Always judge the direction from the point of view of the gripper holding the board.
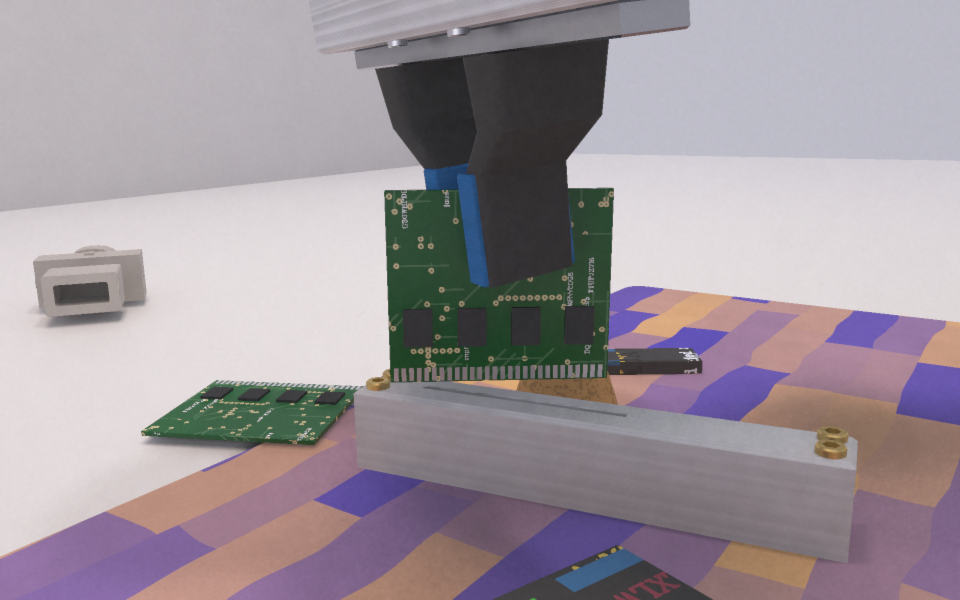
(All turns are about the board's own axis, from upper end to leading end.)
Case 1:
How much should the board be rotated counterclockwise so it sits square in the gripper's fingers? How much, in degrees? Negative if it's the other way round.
25

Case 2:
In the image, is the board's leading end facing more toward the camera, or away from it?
Away
